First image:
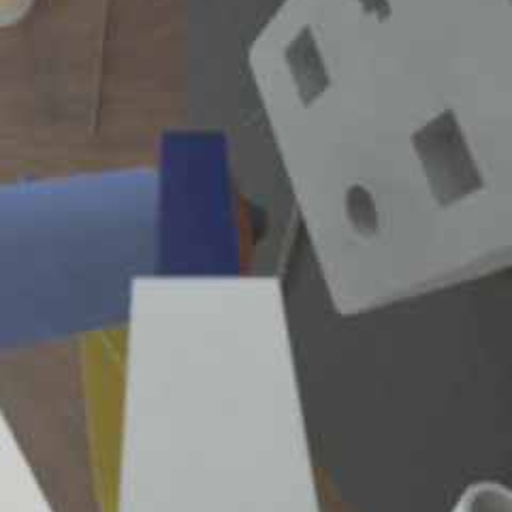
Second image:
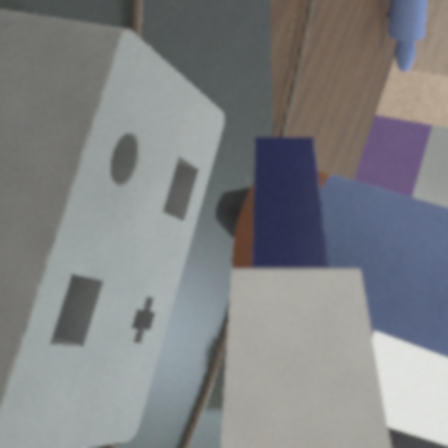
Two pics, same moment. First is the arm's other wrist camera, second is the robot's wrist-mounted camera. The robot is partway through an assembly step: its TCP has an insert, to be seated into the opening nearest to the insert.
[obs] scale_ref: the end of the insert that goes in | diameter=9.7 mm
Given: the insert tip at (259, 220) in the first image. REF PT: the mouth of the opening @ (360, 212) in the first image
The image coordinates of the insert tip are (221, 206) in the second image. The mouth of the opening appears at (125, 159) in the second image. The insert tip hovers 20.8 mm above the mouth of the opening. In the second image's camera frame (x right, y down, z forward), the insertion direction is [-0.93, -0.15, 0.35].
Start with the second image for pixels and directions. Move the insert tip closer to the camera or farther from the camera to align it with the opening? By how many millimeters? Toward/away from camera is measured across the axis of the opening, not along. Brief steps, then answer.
The second image: tip at (221, 206), opening at (125, 159)
The first image: tip at (259, 220), opening at (360, 212)
Let g be the gap along the axis, d the offset away from the second image's camera, and s the offset downward in the second image
s ≈ 4.5 mm
In the second image it looks 19.0 mm out along the axis: 0.88 g + 0.48 d - 0.01 s = 19.0
In the first image it looks -2.7 mm across the axis (down is positive): -0.96 d - 0.28 s = -2.7
Solving: g = 20.8 mm, d = 1.5 mm
Answer: Closer, 1.5 mm
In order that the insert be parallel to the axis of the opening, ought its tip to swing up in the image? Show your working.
Tip at (221, 206)
30 mm back along its center line: (379, 258)
If it were straight, that would be at (382, 243)
The difference has a component of 15.0 px down in the image
At about 6.01 px/mm, that's 15.0 / 6.01 = 2.5 mm
Its rear end leans asin(2.5 / 30) = 5° that way, so its tip points up in the image
Answer: No
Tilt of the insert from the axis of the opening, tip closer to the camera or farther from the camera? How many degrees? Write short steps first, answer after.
Tip at (221, 206)
30 mm back along its center line: (379, 258)
If it were straight, that would be at (382, 243)
The difference has a component of 0.9 px farther from the camera
At about 1.03 px/mm, that's 0.9 / 1.03 = 0.9 mm
Its rear end leans asin(0.9 / 30) = 2° that way, so its tip points closer to the camera
Answer: Closer, 2°
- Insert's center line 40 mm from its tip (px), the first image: (20, 263)
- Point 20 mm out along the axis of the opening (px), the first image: (259, 238)
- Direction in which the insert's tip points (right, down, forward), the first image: [0.91, -0.08, 0.40]
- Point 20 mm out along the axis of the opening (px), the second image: (220, 180)
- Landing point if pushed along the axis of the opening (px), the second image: (123, 183)
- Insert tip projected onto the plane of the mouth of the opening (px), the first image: (367, 194)
